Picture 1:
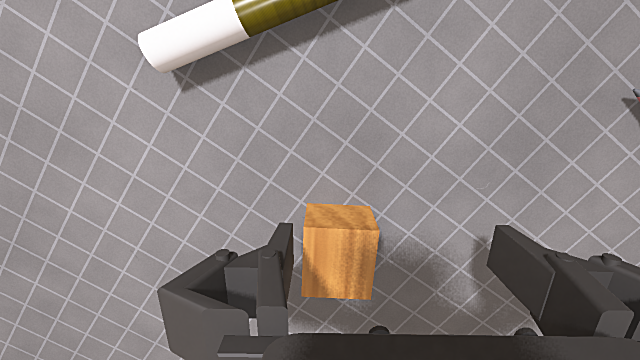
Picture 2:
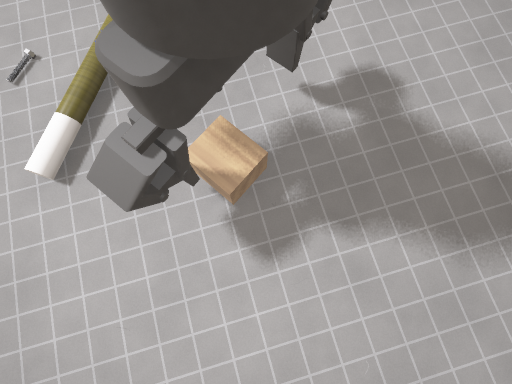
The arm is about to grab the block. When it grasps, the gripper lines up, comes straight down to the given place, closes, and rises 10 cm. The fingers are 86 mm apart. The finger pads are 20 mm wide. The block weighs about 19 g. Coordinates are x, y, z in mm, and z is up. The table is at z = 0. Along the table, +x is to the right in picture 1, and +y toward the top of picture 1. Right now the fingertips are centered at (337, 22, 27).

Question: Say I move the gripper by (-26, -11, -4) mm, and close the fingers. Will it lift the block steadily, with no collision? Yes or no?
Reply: Yes

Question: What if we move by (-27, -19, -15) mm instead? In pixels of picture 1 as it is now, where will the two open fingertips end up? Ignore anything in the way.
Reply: (245, 260) and (414, 262)

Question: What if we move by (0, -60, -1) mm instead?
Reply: (297, 346) and (467, 348)

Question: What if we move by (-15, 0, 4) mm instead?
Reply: (256, 248) and (459, 250)
